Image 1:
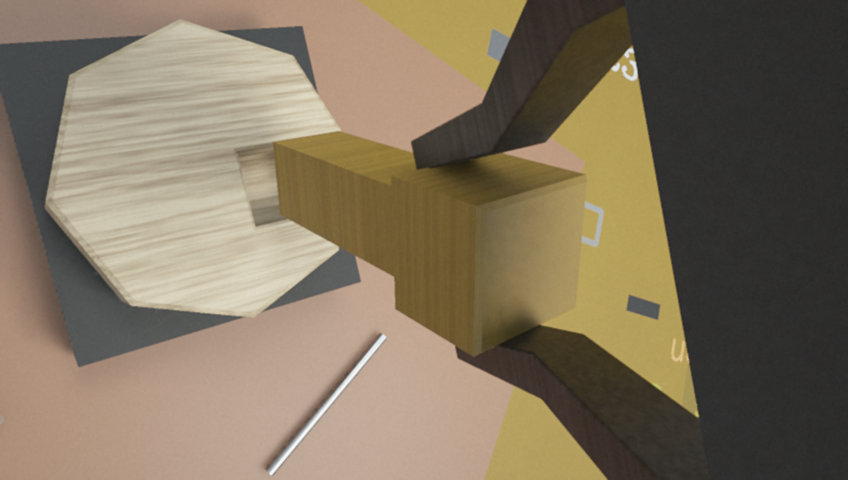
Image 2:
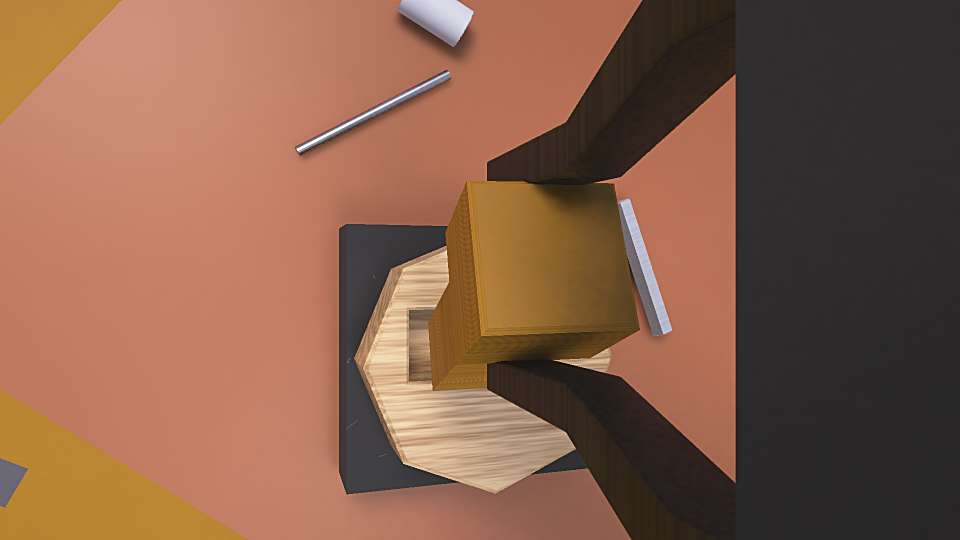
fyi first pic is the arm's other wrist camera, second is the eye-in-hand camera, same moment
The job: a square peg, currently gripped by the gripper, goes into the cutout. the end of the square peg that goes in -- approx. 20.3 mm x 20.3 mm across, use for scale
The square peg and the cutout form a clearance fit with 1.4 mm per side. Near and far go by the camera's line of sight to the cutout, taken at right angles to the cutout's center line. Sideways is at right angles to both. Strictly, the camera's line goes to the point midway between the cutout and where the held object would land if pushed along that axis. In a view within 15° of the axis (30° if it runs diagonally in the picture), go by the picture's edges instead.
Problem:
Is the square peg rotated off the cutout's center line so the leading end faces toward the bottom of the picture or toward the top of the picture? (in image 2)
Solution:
Down
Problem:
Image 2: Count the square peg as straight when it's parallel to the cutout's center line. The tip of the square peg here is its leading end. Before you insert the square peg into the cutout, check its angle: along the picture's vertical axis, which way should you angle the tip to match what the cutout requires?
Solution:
Up
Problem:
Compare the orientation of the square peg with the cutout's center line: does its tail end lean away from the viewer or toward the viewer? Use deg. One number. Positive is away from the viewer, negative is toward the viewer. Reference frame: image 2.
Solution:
-13
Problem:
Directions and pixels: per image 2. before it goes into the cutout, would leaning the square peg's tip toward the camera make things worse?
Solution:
no
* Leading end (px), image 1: [309, 172]
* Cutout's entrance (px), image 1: [283, 181]
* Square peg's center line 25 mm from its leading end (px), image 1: [359, 192]
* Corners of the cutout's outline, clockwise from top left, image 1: [237, 150], [309, 139], [326, 210], [256, 226]
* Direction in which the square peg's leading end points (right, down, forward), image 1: [-0.63, -0.28, 0.72]
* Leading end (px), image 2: [464, 354]
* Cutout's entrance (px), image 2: [444, 344]
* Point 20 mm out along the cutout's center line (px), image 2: [461, 352]
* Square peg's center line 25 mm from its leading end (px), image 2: [482, 333]
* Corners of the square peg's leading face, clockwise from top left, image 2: [428, 322], [494, 319], [501, 387], [432, 391]
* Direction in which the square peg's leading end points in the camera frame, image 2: [-0.21, 0.34, 0.92]
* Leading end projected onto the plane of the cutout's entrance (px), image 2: [444, 345]
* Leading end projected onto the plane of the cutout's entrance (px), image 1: [282, 180]
